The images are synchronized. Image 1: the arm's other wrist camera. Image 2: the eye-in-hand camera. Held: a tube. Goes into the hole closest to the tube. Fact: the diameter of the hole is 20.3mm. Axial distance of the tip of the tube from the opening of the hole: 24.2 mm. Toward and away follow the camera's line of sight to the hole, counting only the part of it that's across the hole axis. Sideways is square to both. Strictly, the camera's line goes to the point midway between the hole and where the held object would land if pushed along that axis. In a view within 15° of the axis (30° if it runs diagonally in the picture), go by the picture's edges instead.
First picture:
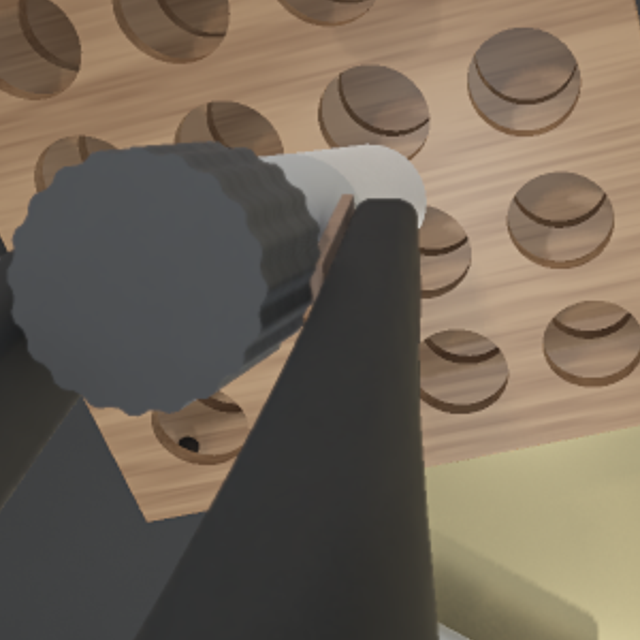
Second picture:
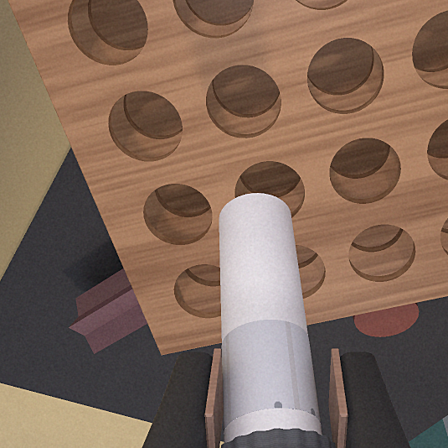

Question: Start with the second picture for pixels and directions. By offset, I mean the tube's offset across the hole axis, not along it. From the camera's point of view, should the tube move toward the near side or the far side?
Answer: Toward the far side.
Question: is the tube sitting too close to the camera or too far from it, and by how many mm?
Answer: too close to the camera, 5.0 mm
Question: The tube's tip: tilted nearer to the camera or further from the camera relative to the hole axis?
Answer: Nearer
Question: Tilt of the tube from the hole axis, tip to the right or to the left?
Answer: Left
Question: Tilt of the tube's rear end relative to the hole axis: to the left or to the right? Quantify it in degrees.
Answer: 5.8° right
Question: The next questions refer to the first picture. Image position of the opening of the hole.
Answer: (374, 118)
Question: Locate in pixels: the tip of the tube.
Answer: (372, 200)
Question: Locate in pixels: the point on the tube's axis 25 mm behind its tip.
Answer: (322, 217)
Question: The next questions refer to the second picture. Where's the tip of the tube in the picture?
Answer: (254, 216)
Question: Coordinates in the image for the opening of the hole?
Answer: (269, 193)
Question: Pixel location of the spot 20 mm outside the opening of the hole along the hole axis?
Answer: (269, 226)
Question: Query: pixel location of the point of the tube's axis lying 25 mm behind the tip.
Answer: (261, 298)
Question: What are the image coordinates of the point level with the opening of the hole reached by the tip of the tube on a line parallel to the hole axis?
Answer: (257, 177)
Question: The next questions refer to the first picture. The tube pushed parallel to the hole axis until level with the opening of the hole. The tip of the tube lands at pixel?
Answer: (394, 145)
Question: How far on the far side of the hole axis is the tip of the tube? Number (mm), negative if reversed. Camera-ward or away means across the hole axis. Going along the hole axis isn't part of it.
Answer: 3.2
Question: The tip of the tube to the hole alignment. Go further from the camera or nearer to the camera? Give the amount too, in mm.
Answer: 3.2 mm nearer
